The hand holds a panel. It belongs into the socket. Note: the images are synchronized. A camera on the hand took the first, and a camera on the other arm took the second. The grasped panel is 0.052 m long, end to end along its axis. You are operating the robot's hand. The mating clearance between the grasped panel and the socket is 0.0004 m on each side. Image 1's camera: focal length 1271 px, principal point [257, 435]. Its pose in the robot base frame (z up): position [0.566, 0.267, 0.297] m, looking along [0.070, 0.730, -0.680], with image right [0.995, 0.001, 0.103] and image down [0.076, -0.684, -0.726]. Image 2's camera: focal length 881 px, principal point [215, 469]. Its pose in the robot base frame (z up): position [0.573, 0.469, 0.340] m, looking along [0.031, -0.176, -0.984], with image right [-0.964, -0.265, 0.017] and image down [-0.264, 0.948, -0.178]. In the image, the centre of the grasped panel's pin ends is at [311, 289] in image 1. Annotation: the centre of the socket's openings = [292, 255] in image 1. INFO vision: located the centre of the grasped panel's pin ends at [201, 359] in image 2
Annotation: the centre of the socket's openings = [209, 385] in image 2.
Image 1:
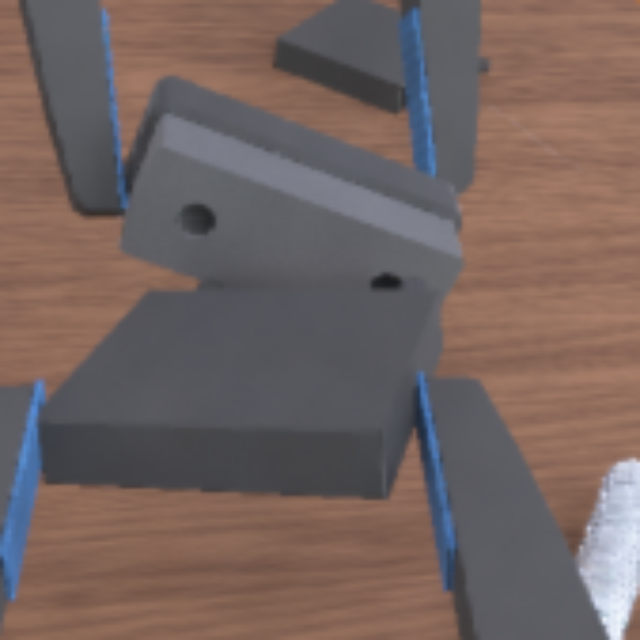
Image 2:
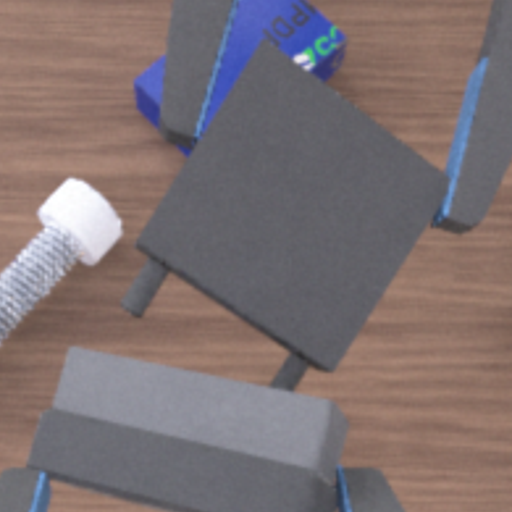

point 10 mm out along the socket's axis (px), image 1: [294, 290]
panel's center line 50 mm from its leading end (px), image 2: [347, 127]
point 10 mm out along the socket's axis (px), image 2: [224, 333]
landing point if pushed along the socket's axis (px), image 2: [194, 384]
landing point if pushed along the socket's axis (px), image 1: [309, 273]
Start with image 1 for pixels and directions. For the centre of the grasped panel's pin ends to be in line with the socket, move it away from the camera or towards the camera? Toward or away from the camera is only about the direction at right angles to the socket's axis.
towards
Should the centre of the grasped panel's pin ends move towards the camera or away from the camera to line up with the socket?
towards
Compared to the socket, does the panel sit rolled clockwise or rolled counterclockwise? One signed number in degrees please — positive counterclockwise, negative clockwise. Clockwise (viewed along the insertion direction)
30
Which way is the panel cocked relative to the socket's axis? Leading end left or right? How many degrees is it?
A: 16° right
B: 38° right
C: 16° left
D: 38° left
A
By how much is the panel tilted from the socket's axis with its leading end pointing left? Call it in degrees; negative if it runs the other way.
-16
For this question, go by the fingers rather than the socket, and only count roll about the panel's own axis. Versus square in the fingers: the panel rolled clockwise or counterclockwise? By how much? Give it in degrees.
counterclockwise, 6°
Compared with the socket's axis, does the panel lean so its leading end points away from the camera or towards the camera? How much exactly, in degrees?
away, 10°
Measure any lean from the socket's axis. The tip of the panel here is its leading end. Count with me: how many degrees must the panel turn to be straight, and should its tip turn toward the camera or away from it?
10 degrees, toward the camera.
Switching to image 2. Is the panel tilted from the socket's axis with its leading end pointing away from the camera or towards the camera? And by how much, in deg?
away, 8°
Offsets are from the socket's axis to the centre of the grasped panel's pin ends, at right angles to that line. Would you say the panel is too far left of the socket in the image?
Yes
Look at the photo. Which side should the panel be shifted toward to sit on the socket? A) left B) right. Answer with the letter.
B
